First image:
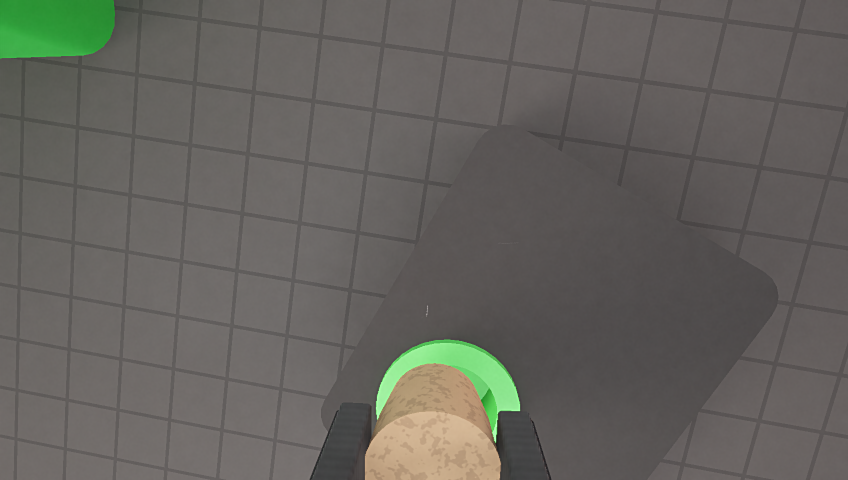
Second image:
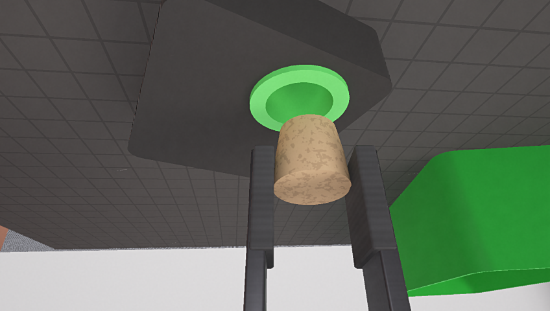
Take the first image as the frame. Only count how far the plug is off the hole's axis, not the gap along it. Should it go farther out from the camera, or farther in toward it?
Farther out from the camera, 6.0 mm.
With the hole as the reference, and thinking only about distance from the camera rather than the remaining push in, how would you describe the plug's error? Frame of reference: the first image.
Closer to the camera than the target
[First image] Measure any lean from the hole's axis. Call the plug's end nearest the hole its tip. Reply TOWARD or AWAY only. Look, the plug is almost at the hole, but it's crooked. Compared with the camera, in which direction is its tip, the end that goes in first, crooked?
TOWARD
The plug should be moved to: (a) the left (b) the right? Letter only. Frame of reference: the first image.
b
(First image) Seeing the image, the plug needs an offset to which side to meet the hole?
The right
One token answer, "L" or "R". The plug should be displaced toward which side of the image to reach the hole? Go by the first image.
R
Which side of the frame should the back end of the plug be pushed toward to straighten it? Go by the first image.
Left
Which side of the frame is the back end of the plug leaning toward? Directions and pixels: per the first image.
Right
